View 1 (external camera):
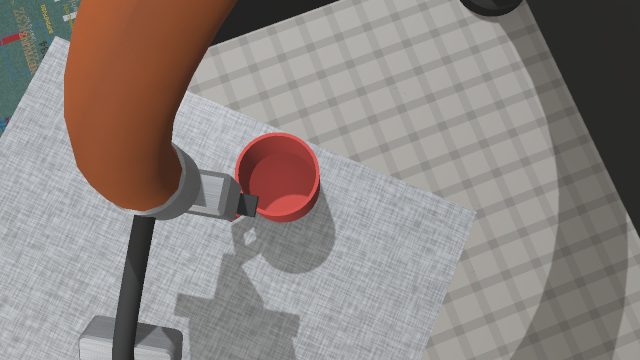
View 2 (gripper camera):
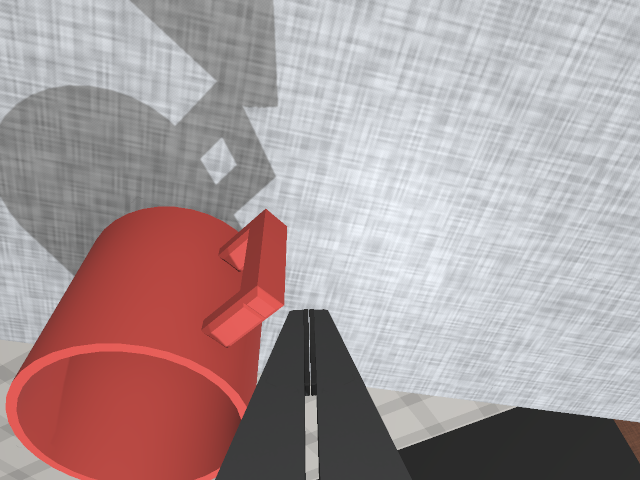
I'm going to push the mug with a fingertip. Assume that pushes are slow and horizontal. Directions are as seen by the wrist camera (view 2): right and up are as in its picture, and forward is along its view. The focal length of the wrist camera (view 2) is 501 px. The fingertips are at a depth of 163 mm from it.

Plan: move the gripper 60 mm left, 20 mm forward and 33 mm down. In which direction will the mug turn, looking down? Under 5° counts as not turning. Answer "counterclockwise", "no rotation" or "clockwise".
no rotation

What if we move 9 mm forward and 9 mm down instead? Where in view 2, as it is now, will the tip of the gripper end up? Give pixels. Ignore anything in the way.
(309, 335)

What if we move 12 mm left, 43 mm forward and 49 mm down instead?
(281, 418)
